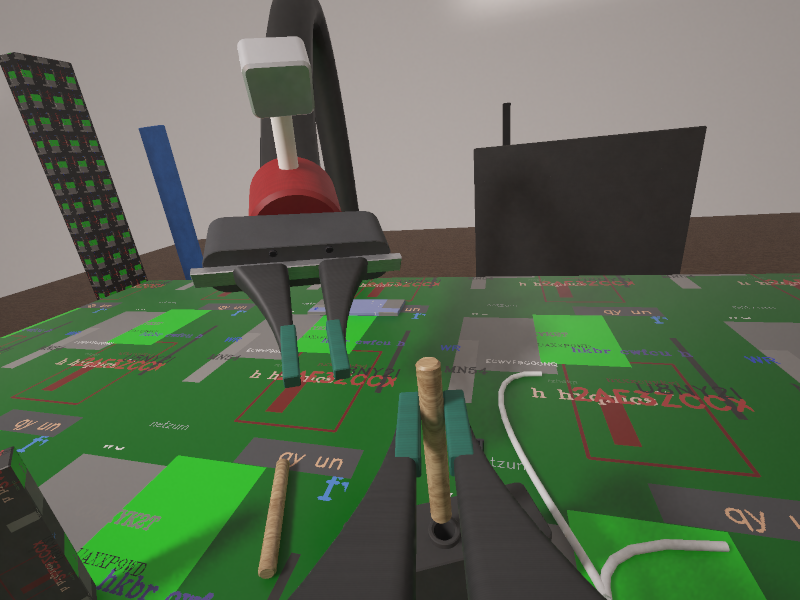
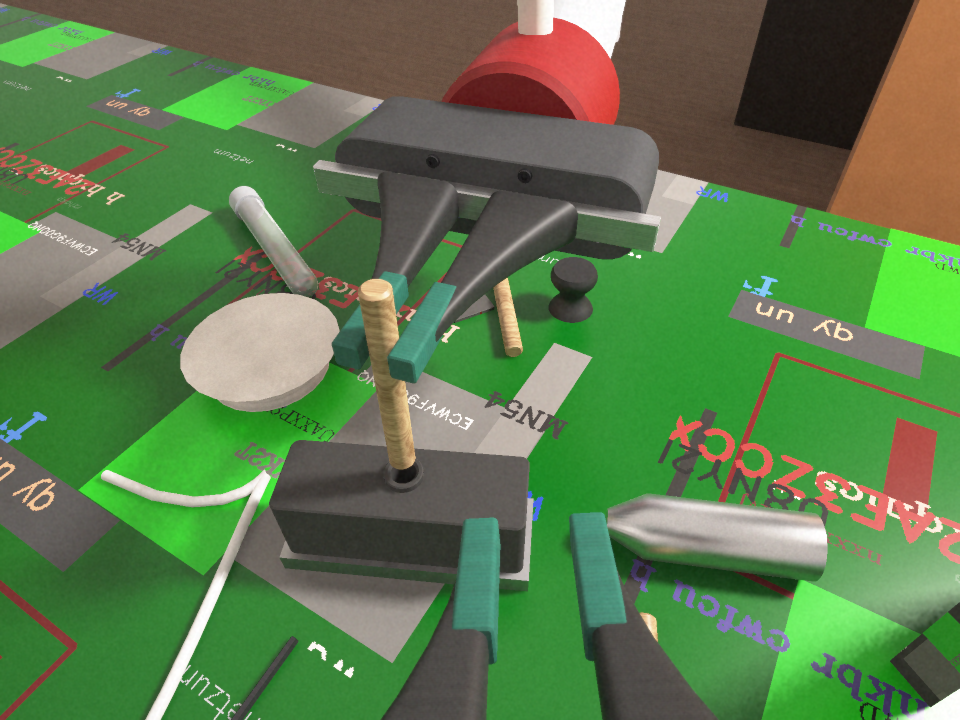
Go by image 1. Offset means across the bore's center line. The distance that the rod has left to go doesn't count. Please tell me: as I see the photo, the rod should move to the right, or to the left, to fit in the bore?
To the right
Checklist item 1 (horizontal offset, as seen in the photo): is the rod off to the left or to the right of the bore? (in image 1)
Left
